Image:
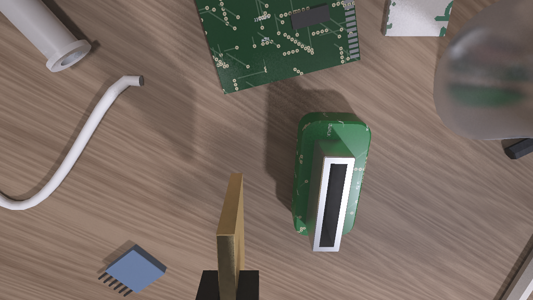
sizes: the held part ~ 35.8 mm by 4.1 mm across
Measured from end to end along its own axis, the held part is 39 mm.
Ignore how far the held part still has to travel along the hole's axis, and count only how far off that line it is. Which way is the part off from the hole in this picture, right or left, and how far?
Left, 35.5 mm
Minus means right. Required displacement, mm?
-35.5 mm
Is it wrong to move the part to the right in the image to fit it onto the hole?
No
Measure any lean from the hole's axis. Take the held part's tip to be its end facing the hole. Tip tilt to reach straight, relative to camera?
8° toward the camera.
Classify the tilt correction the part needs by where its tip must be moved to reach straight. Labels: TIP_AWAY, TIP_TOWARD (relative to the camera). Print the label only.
TIP_TOWARD
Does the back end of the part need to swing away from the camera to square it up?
Yes
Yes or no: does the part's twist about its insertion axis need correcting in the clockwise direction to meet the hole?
Yes
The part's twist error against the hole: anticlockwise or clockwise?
The twist error is anticlockwise.
